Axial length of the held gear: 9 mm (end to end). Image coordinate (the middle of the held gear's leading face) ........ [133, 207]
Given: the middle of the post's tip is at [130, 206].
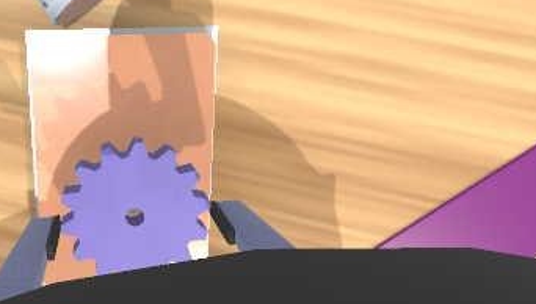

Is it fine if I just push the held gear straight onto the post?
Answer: No. Move the held gear 1 mm left. Then slide it straight on.
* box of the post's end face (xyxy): [122, 198, 139, 214]
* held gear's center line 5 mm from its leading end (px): [134, 213]
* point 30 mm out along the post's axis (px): [137, 243]
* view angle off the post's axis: 18°
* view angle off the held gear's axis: 18°
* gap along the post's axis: 1 mm
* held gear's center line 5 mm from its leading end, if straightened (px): [134, 213]
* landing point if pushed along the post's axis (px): [132, 206]
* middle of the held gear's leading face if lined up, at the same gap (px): [131, 208]
